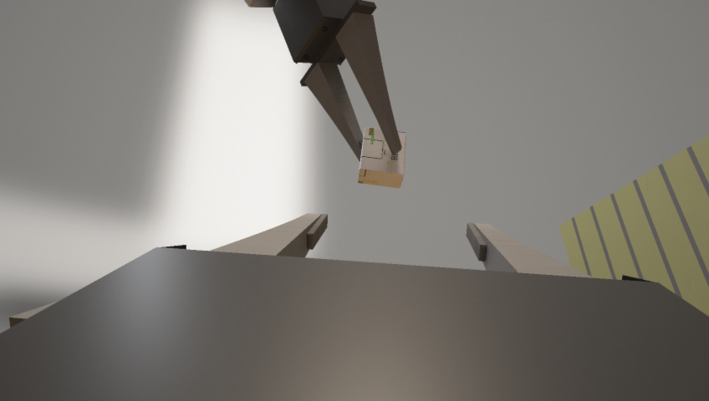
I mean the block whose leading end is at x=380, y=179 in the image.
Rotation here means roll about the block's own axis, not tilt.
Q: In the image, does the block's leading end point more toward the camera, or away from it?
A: Toward
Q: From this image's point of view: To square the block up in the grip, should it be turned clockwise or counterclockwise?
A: Clockwise
